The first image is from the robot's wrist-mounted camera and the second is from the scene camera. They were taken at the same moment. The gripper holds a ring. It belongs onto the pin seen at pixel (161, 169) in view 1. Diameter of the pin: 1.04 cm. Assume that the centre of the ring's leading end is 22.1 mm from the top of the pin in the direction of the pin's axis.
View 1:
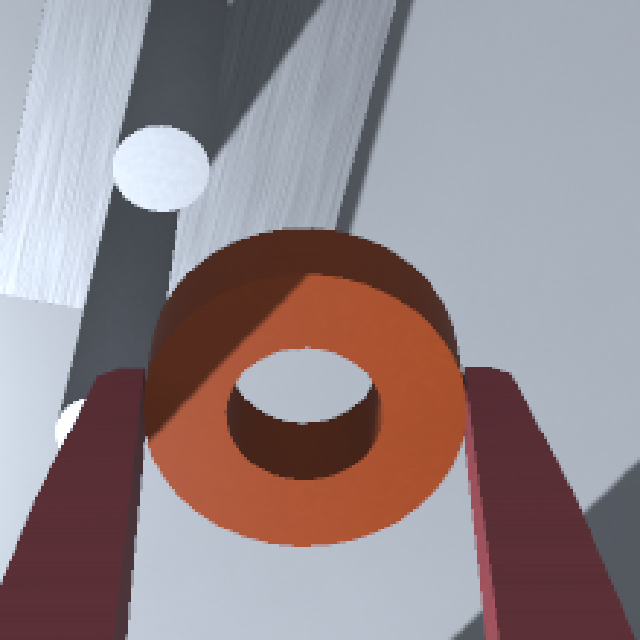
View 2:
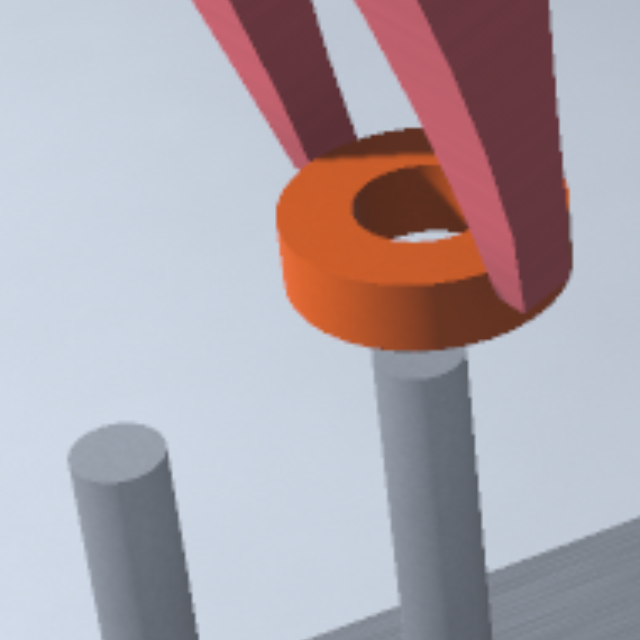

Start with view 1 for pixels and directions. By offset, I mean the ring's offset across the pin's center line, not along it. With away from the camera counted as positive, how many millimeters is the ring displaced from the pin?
7 mm
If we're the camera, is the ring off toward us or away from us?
away from us
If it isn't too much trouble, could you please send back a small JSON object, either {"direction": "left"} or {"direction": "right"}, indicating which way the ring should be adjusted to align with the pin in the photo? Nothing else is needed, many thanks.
{"direction": "left"}
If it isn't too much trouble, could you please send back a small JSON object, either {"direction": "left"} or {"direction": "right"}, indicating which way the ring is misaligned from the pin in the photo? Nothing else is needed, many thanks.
{"direction": "right"}
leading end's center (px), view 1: (304, 360)
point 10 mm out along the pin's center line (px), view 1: (152, 218)
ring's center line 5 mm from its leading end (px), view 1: (304, 393)
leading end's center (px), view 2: (429, 269)
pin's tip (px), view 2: (418, 351)
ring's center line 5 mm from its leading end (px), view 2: (425, 228)
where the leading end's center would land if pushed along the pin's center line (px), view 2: (446, 443)
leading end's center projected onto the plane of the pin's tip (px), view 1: (303, 235)
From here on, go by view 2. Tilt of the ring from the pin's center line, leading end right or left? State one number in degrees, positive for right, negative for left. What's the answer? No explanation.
0
